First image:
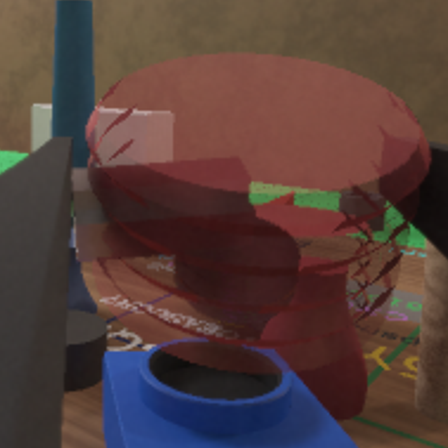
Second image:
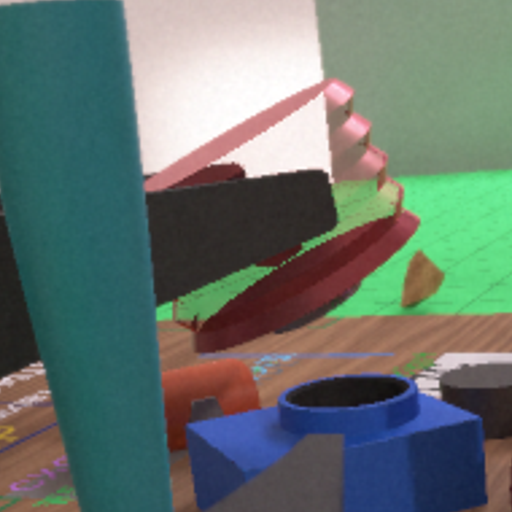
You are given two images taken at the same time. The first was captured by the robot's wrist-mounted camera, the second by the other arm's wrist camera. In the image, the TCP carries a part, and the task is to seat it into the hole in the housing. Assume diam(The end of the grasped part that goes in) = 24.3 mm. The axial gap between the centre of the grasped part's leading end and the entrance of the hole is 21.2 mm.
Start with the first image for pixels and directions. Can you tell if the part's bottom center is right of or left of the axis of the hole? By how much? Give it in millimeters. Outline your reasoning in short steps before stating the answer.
Bottom at (233, 283), hole at (213, 367)
Gap along the axis ≈ 21.2 mm
Pushed straight in, it lands at (229, 379)
Its miss has a component of 15.7 px right
Scale that way ≈ 4.77 px/mm
Offset = 15.7 / 4.77 = 3.3 mm
Final answer: right, 3.3 mm
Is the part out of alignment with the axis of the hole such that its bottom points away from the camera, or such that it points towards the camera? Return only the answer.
away
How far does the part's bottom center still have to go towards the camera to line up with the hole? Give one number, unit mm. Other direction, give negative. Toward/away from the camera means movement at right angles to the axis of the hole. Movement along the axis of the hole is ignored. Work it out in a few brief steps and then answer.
The first image: bottom at (233, 283), hole at (213, 367)
The second image: bottom at (316, 305), hole at (347, 391)
Let g be the gap along the axis, d the offset away from the first image's camera, and s the offset to the right in the first image
s ≈ 3.3 mm
In the first image it looks 17.0 mm out along the axis: 0.91 g + 0.42 d - 0.01 s = 17.0
In the second image it looks -4.8 mm across the axis (right is positive): 1.0 d + 0.09 s = -4.8
Solving: g = 21.1 mm, d = -5.1 mm
Final answer: -5.1
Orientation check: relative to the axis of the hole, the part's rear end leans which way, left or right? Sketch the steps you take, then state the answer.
Bottom at (233, 283)
30 mm back along its center line: (246, 159)
If it were straight, that would be at (239, 139)
The difference has a component of 6.3 px right
At about 5.38 px/mm, that's 6.3 / 5.38 = 1.2 mm
Its rear end leans asin(1.2 / 30) = 2° that way, so its bottom points left
Final answer: right
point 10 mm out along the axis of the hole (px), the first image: (215, 324)
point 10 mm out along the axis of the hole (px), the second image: (343, 349)
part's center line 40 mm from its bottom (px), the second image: (224, 142)
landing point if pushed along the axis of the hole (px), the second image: (326, 397)
